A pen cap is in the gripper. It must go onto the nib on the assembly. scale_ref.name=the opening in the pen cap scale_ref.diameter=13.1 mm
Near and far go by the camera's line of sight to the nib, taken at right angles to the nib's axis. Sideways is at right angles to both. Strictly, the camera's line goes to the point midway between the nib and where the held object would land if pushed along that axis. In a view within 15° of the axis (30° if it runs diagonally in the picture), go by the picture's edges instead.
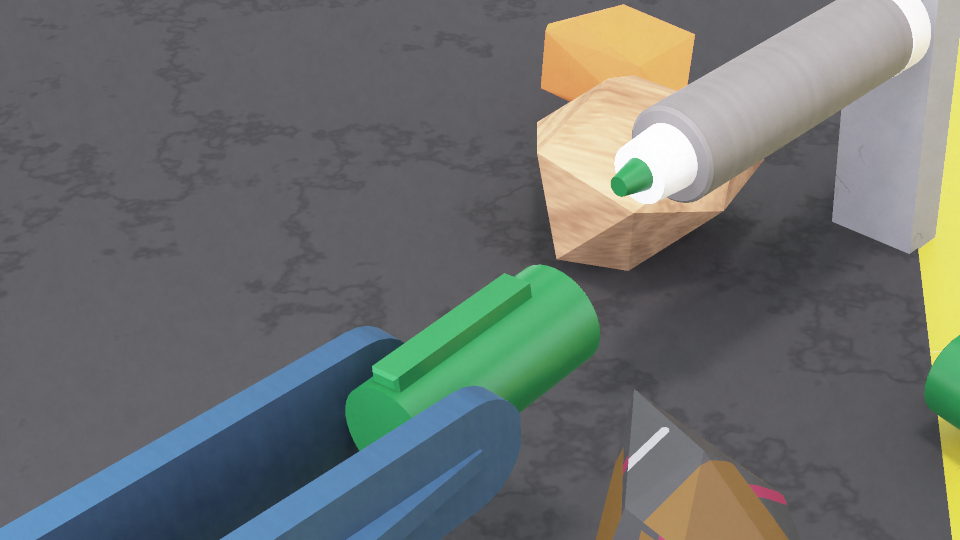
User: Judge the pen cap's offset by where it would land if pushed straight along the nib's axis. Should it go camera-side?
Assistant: No.

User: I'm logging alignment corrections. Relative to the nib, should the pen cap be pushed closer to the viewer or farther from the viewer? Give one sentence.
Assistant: It should be pushed farther from the viewer.

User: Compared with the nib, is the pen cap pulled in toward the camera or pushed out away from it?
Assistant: Pulled in

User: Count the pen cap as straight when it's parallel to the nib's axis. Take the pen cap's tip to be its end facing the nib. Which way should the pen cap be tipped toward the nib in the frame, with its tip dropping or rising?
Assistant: dropping

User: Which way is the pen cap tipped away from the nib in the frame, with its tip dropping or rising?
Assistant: rising

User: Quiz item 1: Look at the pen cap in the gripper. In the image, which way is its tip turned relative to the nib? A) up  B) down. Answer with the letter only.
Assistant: A

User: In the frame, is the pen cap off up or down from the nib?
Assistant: down

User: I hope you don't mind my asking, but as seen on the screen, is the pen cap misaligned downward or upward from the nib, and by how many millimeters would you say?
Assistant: Downward, 12 mm

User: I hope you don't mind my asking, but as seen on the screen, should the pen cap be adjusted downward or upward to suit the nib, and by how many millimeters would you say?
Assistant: Upward, 12 mm
